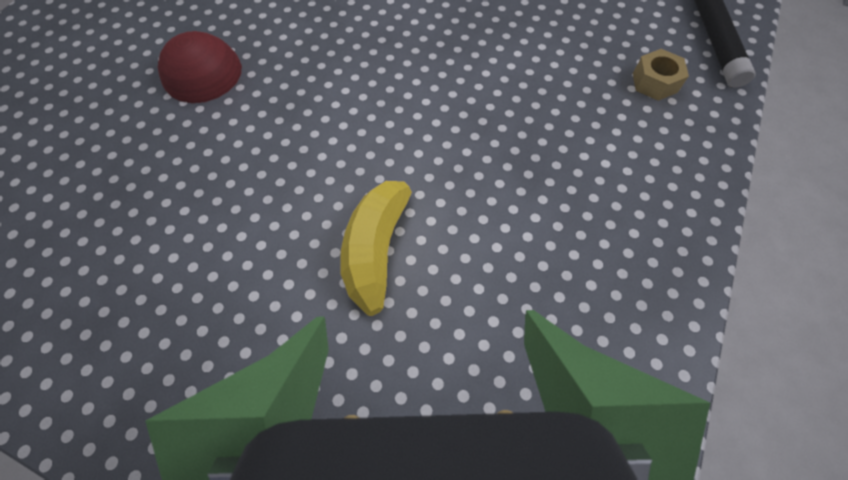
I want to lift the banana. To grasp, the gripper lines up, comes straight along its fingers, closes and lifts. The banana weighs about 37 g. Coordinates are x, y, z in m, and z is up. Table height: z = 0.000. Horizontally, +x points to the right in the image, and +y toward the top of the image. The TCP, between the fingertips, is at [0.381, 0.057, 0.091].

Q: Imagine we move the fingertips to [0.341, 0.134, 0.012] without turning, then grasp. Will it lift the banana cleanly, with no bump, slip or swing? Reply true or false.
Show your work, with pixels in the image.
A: Open fingertips: [301, 244] and [424, 240]
Their height above the table: 0.012 m
Way in: clear.
The fingers overlap it by 0.024 m from their tips.
Width at the pads: 0.029 m
Once gripped, the pads press on it about 5° from head-on.
Weight: about 37 g
Center of mass: [372, 237]
The pads can hold that.
Answer: true

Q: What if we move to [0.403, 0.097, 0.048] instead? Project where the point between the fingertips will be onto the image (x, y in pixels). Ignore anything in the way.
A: [468, 275]

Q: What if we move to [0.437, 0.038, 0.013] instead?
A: [534, 404]
